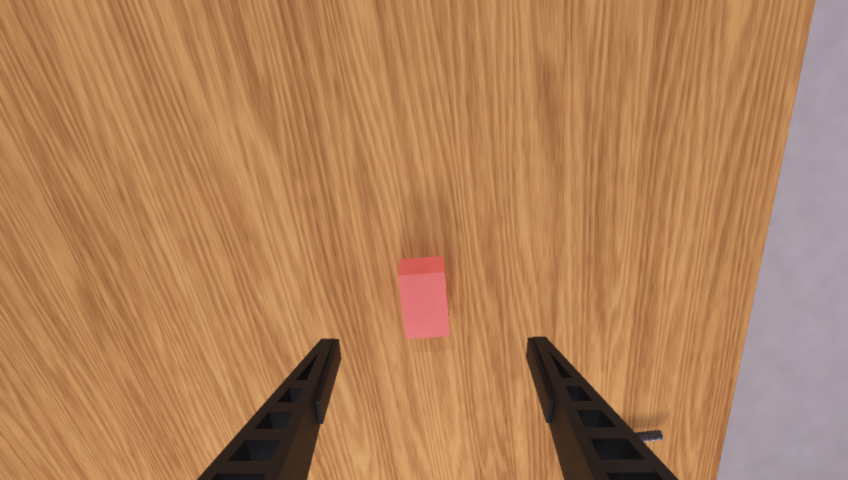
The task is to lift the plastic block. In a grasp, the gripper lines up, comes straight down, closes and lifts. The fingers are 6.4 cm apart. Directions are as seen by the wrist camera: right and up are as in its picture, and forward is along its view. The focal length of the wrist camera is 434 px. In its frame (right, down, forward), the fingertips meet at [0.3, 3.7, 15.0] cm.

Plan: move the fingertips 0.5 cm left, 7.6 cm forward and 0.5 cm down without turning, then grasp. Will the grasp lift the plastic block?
Yes.
